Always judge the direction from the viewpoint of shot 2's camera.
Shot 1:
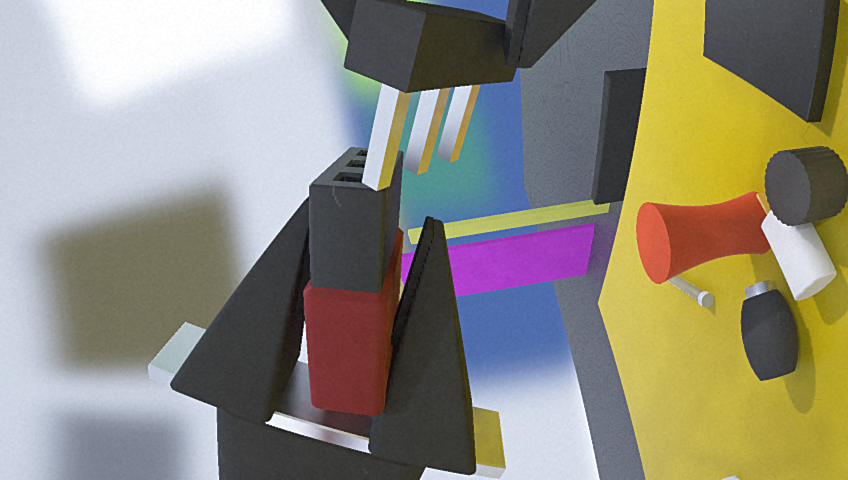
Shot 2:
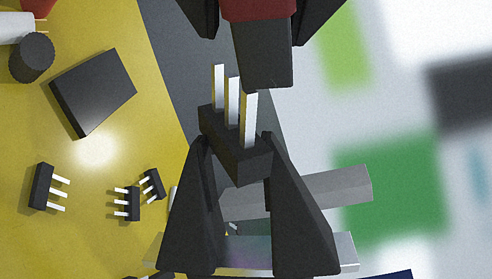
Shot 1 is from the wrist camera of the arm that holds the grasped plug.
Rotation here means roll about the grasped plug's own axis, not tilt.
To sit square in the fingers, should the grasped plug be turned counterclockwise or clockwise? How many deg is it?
clockwise, 33°
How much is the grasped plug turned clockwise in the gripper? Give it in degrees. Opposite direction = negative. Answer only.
-33
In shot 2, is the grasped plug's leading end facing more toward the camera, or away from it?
toward
